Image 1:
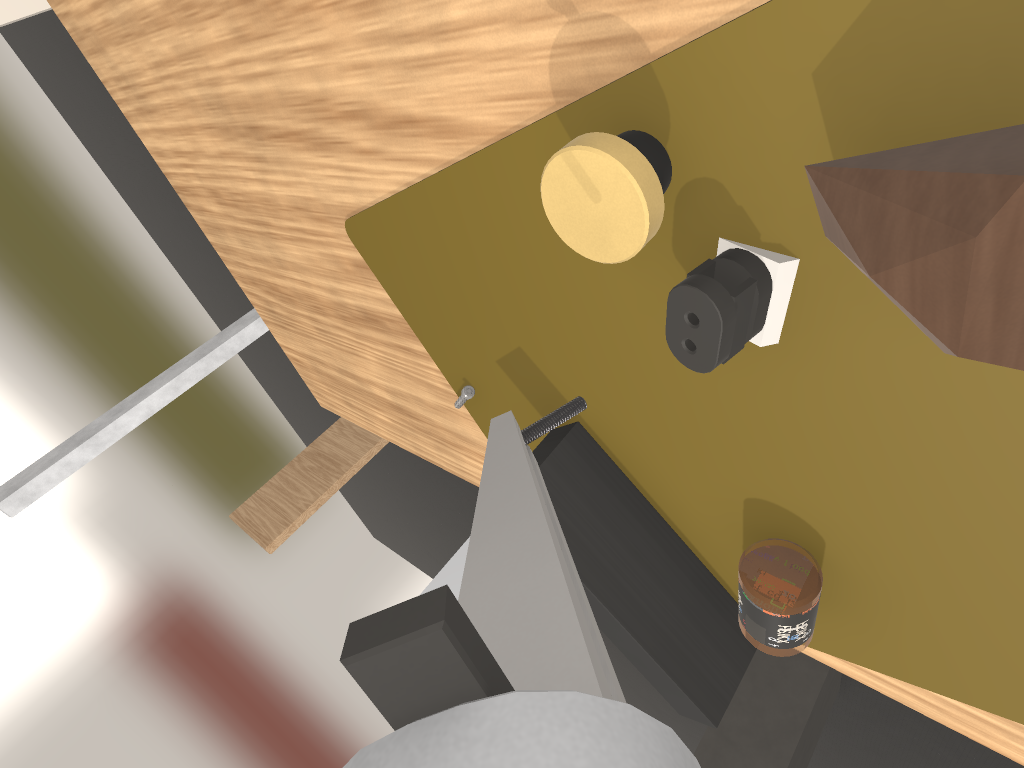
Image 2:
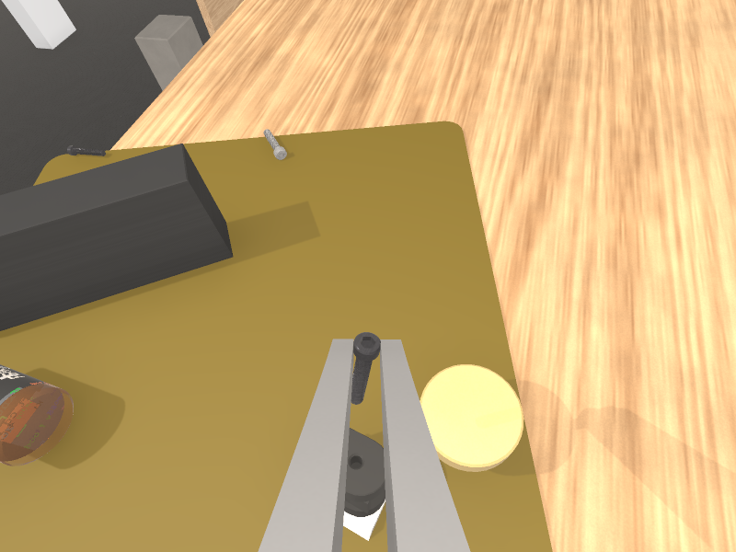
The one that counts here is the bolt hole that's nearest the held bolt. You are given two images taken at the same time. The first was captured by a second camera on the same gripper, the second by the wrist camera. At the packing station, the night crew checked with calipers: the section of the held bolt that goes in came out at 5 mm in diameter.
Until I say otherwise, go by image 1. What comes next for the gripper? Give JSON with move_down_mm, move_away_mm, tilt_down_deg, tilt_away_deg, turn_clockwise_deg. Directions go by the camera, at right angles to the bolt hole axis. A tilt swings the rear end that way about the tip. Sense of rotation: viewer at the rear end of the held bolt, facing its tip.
{"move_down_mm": 0.1, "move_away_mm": 1.0, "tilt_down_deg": 5, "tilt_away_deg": 4, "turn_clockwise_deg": 0}
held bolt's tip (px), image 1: (582, 402)
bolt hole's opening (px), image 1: (691, 320)
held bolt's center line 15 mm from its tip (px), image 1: (546, 424)
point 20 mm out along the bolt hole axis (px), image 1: (653, 348)
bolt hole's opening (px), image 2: (356, 461)
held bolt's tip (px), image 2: (356, 398)
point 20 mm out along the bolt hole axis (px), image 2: (355, 440)
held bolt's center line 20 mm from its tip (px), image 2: (362, 366)
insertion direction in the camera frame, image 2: [-0.01, 0.70, 0.71]
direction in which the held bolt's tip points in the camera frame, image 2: [-0.12, 0.68, 0.72]
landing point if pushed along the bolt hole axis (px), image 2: (357, 463)
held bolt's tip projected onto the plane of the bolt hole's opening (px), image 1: (693, 319)
